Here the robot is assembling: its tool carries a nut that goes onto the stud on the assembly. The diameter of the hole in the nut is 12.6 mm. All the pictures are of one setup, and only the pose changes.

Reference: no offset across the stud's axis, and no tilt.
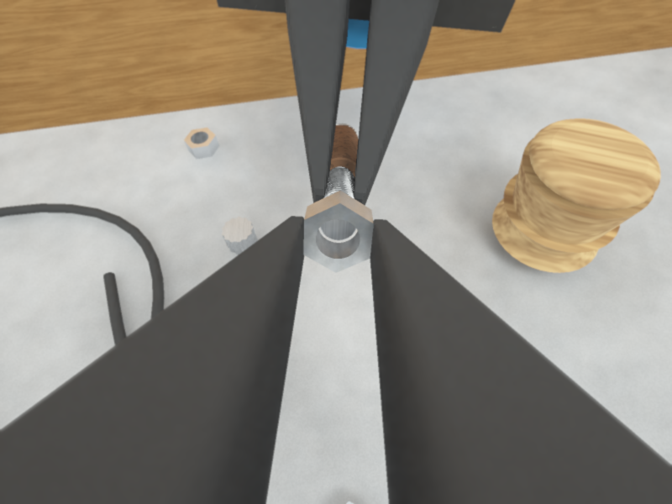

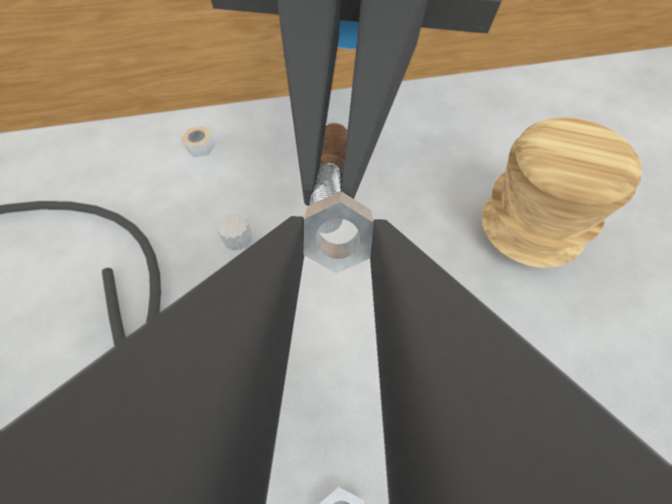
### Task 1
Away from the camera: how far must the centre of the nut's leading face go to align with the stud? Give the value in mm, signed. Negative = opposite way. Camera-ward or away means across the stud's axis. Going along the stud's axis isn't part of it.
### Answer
0.4
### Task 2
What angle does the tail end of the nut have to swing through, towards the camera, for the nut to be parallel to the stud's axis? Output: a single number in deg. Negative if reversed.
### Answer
-2.6
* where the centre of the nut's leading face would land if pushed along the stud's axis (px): [338, 217]

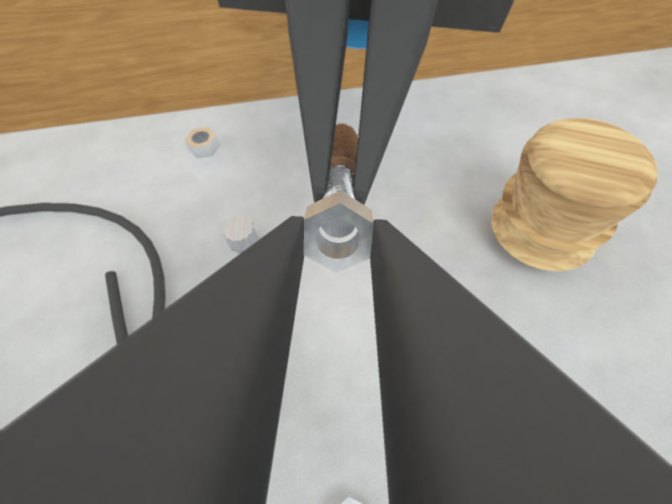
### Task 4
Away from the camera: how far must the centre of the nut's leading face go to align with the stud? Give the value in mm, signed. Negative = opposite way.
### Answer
0.0
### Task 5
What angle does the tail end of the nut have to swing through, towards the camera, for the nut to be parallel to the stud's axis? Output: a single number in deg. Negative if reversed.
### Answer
-0.1
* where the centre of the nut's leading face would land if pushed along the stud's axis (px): [338, 221]

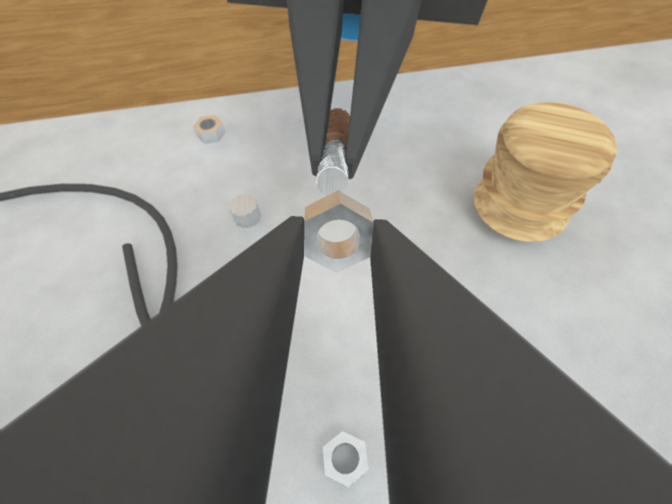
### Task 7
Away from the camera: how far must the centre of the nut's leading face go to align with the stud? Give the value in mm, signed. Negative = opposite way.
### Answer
-3.2
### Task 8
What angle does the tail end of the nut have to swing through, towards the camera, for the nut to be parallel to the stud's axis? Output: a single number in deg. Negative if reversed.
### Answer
0.8
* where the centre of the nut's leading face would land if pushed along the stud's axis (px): [338, 190]

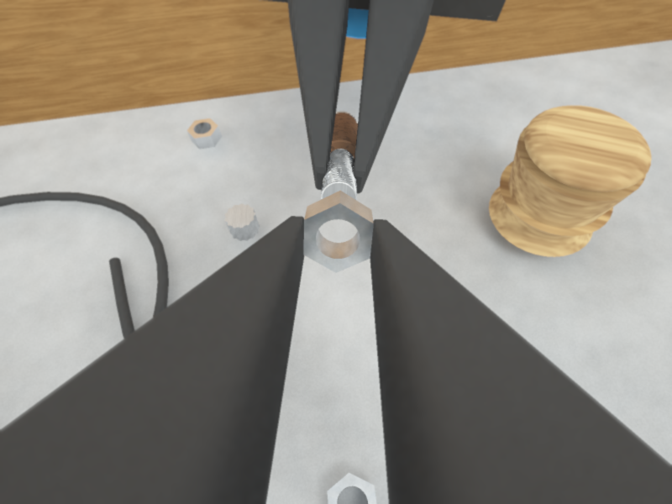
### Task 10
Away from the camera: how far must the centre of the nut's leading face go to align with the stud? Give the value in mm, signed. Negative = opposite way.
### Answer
-4.7
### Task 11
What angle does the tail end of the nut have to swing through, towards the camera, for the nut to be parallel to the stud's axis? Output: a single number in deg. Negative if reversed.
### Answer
0.0
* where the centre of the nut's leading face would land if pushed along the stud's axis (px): [338, 212]

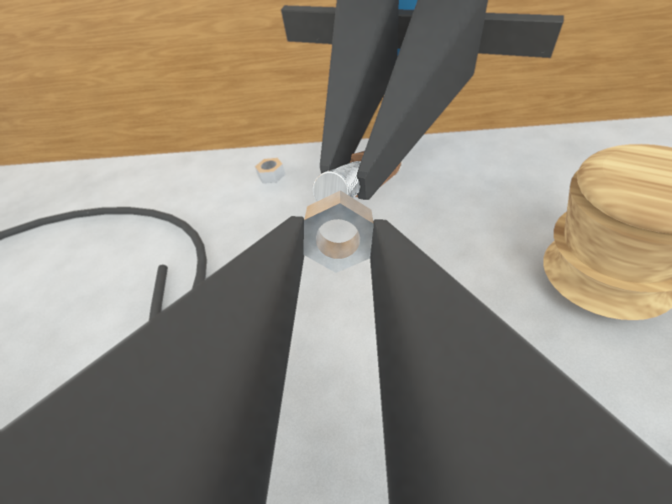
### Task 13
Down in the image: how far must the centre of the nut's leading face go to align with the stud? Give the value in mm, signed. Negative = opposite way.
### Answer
-9.5
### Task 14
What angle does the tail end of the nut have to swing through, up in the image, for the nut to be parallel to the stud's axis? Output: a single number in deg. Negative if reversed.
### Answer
11.3
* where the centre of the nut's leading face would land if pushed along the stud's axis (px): [342, 221]

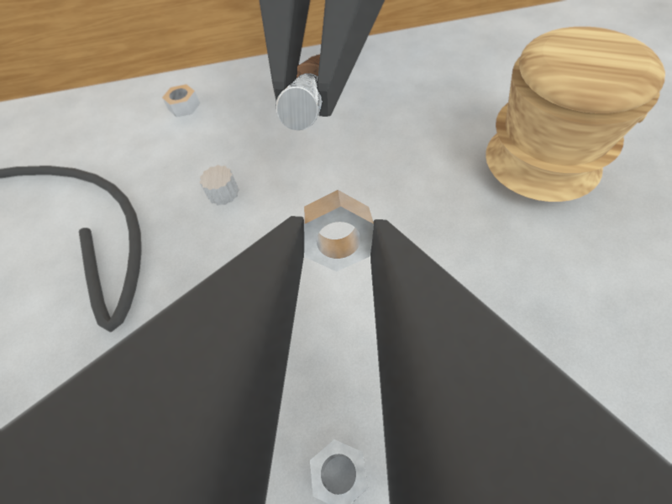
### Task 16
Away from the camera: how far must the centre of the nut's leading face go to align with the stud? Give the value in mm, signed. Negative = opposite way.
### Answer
-28.8
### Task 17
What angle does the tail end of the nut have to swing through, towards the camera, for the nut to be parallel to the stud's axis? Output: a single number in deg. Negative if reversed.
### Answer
5.2
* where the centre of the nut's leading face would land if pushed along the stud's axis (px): [335, 217]
